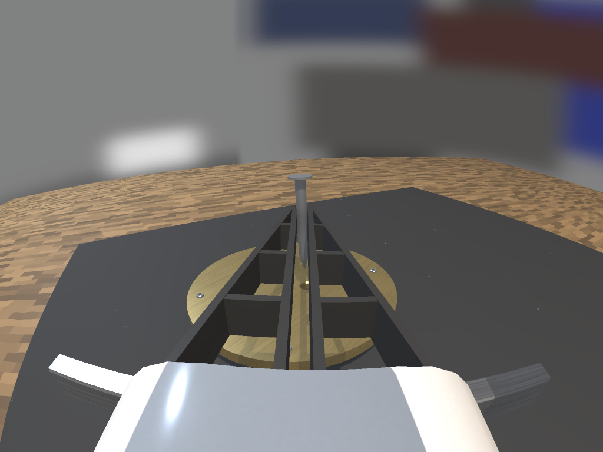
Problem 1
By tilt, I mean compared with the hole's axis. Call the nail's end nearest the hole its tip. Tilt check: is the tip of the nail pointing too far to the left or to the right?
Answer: right
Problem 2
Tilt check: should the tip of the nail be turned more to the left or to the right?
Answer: left
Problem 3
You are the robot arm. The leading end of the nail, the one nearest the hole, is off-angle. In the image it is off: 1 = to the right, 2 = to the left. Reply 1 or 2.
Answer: 1
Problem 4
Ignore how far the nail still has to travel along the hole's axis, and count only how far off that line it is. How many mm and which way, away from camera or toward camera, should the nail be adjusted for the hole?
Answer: 5.6 mm away from the camera.
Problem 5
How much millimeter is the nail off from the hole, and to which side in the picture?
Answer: 0.9 mm to the left
